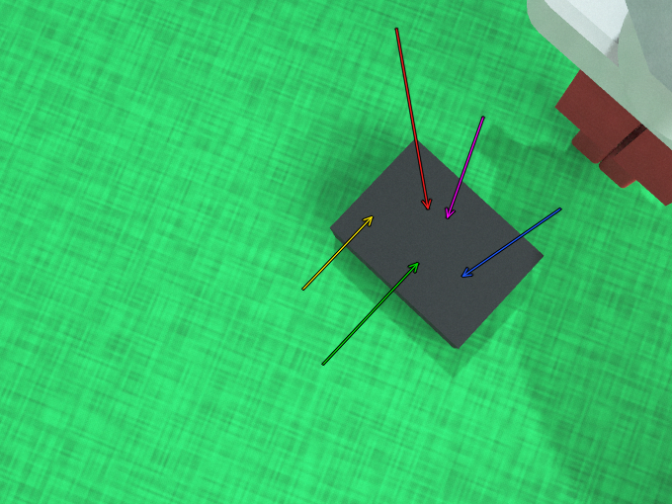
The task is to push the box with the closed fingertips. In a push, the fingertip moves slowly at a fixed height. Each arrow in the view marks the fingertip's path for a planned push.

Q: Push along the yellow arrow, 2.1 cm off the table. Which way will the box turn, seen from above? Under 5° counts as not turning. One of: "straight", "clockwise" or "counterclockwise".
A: clockwise
